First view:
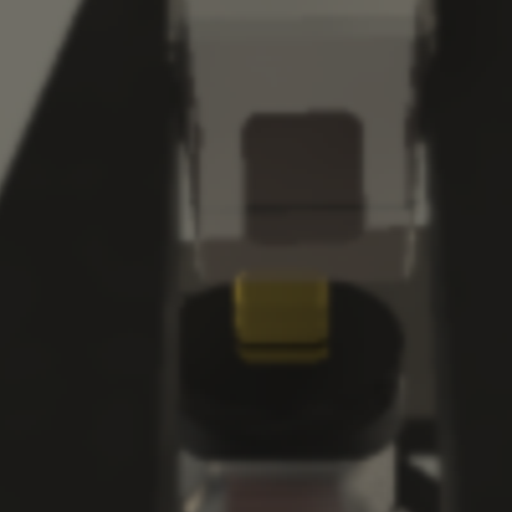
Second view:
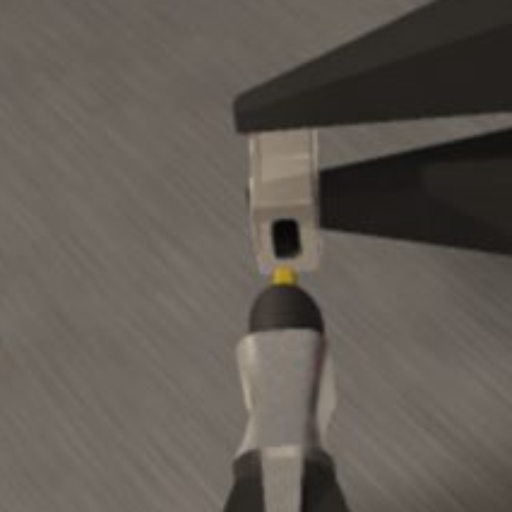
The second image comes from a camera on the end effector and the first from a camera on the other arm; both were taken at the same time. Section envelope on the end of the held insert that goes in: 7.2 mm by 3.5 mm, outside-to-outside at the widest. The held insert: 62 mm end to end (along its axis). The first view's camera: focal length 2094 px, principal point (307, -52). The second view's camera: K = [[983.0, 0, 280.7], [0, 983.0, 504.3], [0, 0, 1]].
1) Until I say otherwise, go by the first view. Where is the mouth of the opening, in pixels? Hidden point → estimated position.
(303, 211)
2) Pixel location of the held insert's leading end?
(281, 286)
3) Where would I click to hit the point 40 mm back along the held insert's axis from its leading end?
(288, 452)
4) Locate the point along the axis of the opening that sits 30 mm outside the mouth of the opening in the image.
(306, 360)
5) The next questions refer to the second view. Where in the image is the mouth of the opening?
(286, 239)
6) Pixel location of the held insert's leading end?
(287, 282)
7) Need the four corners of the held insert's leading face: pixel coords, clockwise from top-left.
(276, 268), (294, 267), (297, 295), (280, 297)
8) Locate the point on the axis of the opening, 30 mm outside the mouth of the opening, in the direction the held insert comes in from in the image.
(286, 364)
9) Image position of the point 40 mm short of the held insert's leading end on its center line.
(287, 474)
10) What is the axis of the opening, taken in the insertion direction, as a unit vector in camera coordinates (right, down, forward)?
[0.00, -0.81, 0.59]
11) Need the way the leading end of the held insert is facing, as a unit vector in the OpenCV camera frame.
[0.00, -0.81, 0.59]
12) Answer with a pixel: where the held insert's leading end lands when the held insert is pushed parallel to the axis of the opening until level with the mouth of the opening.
(286, 231)
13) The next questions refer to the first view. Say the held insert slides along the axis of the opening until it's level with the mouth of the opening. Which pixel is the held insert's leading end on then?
(278, 215)
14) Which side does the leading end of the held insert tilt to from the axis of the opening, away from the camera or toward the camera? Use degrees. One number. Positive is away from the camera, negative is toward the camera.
0
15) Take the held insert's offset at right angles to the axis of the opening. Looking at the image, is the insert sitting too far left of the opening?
Yes
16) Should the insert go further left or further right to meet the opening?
right
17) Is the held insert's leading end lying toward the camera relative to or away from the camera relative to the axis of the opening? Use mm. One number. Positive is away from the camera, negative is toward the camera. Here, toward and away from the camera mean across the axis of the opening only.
0
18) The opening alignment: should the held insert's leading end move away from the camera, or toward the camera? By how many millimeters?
0 mm
